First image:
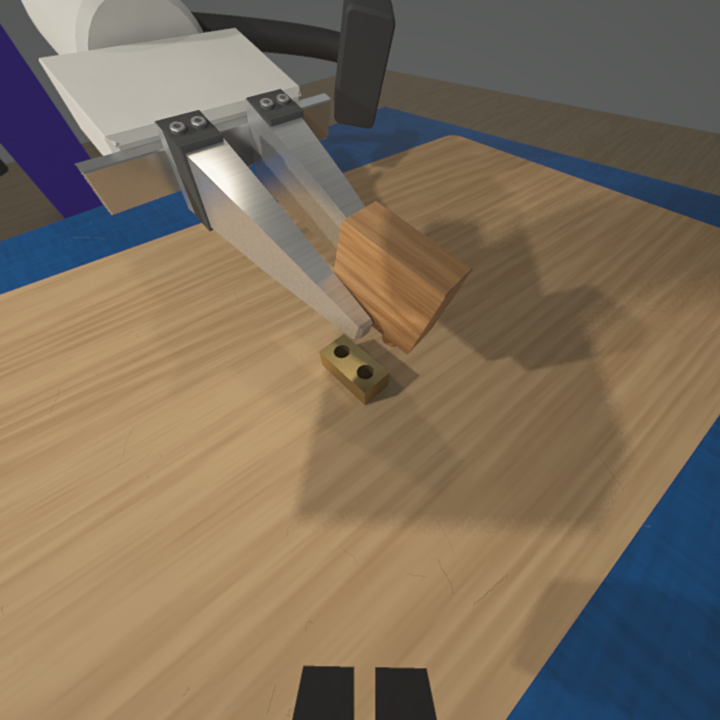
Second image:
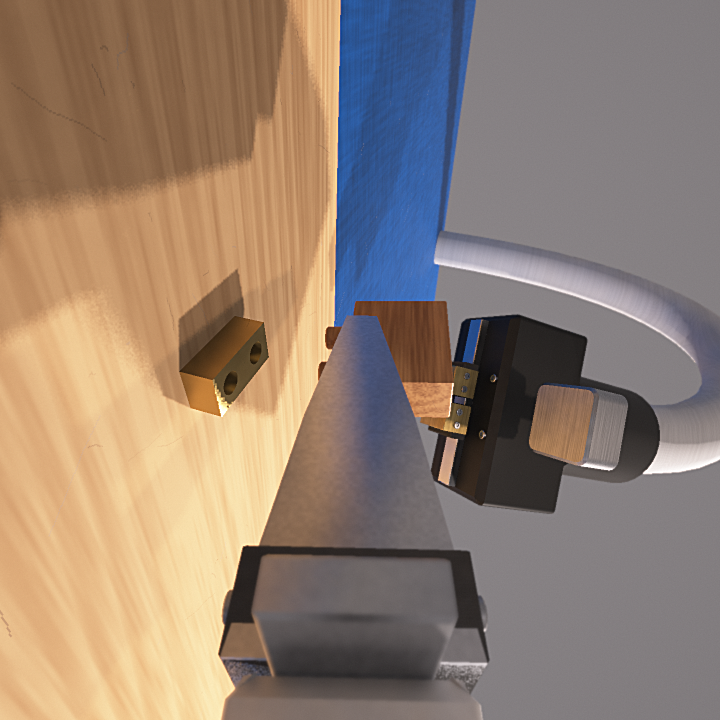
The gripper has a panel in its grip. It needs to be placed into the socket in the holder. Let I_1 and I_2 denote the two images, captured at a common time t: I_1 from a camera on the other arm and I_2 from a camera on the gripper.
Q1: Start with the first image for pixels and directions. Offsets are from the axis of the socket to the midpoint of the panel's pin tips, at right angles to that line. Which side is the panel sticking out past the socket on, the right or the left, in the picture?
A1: right

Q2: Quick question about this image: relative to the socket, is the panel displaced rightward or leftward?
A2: It's displaced rightward.

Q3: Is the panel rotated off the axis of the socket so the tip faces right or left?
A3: left

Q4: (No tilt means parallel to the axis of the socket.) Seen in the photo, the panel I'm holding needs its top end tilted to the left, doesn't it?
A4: Yes

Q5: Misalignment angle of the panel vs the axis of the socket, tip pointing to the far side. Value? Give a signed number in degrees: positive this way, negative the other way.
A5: 7

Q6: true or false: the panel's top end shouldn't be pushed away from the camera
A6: false

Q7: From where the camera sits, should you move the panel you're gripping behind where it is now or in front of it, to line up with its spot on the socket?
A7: Behind

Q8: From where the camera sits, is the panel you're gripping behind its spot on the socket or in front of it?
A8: In front

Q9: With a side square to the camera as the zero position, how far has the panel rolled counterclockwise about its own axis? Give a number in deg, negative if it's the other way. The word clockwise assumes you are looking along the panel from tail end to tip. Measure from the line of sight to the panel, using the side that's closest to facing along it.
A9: -21

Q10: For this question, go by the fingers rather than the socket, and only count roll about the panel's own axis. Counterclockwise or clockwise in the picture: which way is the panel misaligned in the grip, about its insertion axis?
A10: counterclockwise

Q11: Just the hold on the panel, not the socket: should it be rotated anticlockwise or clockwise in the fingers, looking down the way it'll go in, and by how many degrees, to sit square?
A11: Clockwise, 7°

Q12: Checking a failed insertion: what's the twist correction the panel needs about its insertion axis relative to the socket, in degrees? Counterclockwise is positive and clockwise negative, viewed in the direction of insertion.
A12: -7°

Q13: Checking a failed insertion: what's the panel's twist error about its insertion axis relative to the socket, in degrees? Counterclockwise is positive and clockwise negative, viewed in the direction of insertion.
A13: 7°
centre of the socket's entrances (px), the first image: (353, 361)
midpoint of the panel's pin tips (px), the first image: (375, 326)
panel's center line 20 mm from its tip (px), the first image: (387, 295)
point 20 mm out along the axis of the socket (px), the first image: (351, 336)
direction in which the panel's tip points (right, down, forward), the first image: [-0.18, 0.48, 0.86]
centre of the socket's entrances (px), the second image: (243, 367)
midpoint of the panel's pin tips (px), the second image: (323, 355)
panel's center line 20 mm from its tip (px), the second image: (379, 355)
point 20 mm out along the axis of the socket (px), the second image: (293, 379)
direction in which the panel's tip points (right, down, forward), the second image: [-0.99, -0.01, 0.10]
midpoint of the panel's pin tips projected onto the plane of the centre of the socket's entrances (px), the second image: (252, 339)
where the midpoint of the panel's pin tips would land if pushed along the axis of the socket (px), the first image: (374, 363)

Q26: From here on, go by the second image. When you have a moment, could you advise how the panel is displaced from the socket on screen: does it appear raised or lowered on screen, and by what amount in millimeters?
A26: Raised, 11 mm

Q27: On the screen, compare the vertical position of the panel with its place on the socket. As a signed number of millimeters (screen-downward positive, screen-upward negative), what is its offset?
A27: -11 mm
